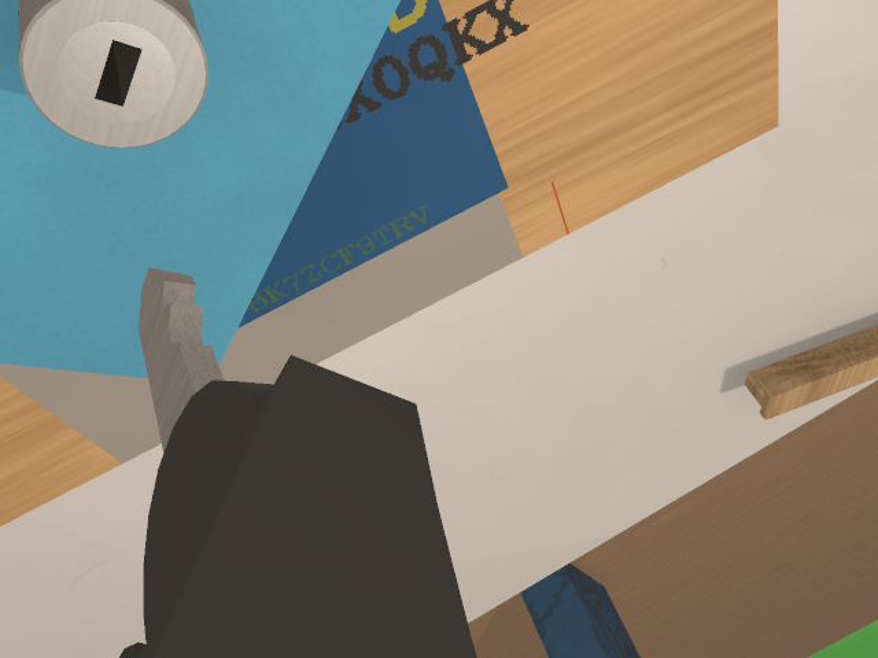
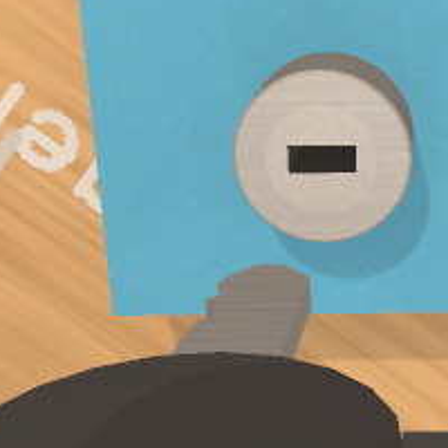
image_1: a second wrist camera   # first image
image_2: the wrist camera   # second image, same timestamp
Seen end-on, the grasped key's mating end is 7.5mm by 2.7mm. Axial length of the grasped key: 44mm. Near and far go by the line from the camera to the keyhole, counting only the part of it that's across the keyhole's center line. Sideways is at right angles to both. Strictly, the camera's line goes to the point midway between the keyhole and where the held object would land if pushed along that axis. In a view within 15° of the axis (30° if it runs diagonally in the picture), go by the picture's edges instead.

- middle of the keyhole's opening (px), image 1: [118, 74]
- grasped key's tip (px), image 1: [160, 279]
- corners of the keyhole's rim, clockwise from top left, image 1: [112, 39], [142, 48], [123, 106], [94, 98]
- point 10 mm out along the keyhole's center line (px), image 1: [125, 117]
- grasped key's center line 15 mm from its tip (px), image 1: [189, 397]
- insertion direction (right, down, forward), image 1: [-0.33, -0.70, 0.64]
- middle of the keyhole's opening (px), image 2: [322, 159]
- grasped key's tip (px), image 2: [271, 279]
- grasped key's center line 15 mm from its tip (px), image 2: [234, 355]
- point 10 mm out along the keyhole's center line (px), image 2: [313, 183]
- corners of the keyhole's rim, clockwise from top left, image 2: [287, 145], [355, 145], [356, 172], [288, 173]
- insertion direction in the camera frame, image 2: [-0.01, -0.30, 0.95]
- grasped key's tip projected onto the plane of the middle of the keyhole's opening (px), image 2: [316, 155]
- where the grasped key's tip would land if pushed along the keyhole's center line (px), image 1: [123, 70]

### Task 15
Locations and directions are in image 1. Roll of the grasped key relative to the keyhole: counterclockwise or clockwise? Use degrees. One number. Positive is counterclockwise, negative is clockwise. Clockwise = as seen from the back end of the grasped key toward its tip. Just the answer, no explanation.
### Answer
0

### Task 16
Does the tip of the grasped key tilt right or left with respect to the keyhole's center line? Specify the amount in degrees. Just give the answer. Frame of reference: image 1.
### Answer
2 degrees left

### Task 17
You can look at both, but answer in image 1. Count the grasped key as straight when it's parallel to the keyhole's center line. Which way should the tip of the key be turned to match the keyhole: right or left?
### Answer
Right

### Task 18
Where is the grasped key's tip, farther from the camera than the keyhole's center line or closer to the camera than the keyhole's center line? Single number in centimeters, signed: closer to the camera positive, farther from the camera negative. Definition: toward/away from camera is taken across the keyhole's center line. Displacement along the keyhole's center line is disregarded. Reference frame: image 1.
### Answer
0.04

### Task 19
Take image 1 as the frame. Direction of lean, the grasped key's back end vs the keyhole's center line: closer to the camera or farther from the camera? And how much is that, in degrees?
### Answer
1 degree closer
